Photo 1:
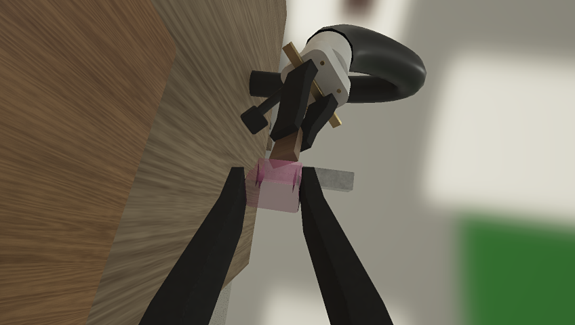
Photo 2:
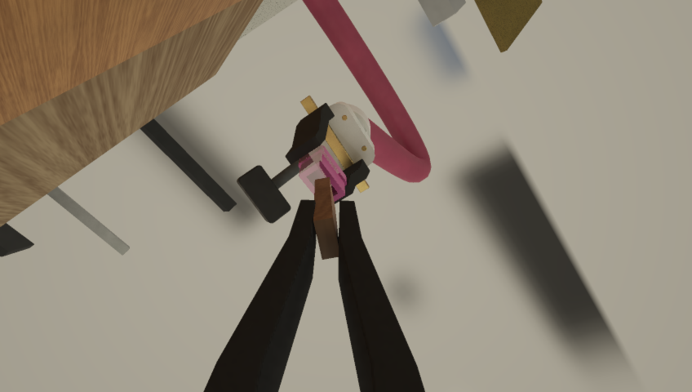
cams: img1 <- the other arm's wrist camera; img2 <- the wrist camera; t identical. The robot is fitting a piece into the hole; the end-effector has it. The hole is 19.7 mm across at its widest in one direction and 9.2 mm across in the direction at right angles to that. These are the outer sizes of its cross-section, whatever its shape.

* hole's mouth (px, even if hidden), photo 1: (280, 171)
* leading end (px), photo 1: (283, 160)
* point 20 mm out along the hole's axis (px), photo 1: (286, 154)
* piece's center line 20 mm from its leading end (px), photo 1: (287, 147)
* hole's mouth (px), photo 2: (322, 185)
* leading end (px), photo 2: (325, 194)
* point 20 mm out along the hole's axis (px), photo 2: (321, 201)
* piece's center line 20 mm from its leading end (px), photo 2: (326, 209)
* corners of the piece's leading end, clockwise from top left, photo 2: (314, 179), (329, 177), (335, 208), (321, 210)
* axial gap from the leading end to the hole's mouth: 17.6 mm
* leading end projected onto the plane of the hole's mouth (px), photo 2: (325, 179)
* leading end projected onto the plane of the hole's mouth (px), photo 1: (277, 175)

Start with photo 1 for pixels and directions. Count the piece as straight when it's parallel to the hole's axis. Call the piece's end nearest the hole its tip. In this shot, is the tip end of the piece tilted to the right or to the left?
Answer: It's tilted to the right.

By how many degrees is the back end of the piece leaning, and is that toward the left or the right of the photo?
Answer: 2.1°, toward the left.

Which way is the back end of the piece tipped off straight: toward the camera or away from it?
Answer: The back end is tipped away from the camera.

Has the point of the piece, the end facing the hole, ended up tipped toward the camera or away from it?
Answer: Toward the camera

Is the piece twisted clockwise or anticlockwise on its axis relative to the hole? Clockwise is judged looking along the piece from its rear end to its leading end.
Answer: clockwise

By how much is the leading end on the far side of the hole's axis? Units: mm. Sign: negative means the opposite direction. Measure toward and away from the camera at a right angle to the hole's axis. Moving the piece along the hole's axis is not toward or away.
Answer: +3.9

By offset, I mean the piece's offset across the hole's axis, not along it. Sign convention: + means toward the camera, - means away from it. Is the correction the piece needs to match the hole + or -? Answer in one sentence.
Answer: The correction is +.

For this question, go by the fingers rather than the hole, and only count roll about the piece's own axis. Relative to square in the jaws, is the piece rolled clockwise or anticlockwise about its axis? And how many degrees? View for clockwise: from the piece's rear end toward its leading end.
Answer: anticlockwise, 10.9°

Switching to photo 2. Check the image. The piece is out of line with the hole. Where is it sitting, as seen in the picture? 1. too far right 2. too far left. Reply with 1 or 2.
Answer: 1

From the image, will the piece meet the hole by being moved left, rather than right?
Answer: Yes
